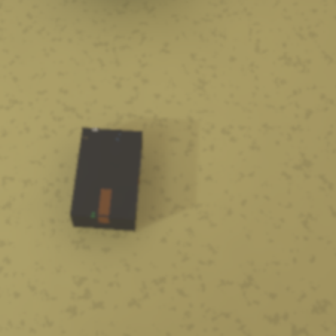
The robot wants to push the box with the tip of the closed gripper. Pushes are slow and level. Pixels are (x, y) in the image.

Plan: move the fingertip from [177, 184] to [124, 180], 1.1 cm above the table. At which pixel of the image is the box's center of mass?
[108, 178]

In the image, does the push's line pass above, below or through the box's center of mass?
Through it

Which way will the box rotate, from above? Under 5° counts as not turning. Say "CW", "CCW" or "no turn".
no turn
